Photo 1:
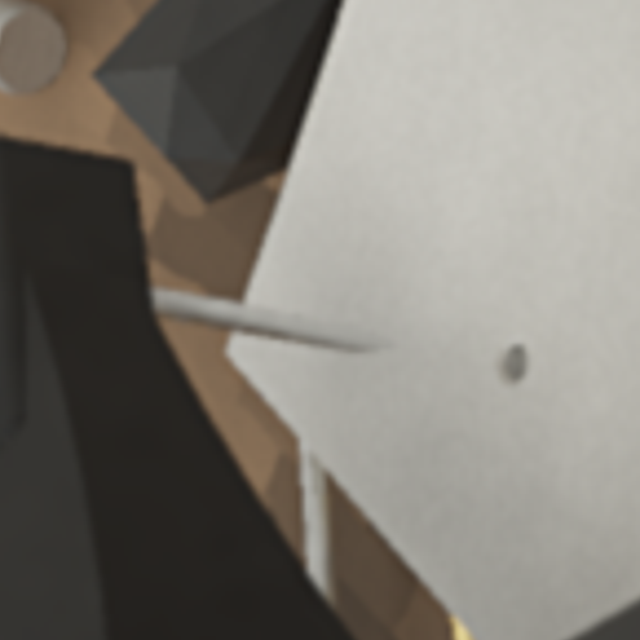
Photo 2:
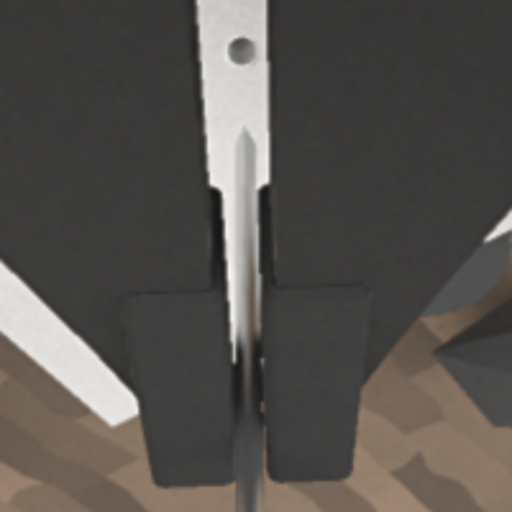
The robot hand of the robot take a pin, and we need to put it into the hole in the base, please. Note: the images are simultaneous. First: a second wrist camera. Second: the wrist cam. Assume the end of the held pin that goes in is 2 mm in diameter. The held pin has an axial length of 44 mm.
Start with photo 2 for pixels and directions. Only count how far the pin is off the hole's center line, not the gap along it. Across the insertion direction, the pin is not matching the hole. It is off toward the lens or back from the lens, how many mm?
Back from the lens, 1 mm.
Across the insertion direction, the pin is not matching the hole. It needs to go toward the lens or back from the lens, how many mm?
Toward the lens, 1 mm.
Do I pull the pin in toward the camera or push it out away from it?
Pull it in toward the camera, 1 mm.
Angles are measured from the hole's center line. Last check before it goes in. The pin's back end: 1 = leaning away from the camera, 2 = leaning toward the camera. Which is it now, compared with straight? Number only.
1
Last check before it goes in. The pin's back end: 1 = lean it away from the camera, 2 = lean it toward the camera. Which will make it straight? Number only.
2
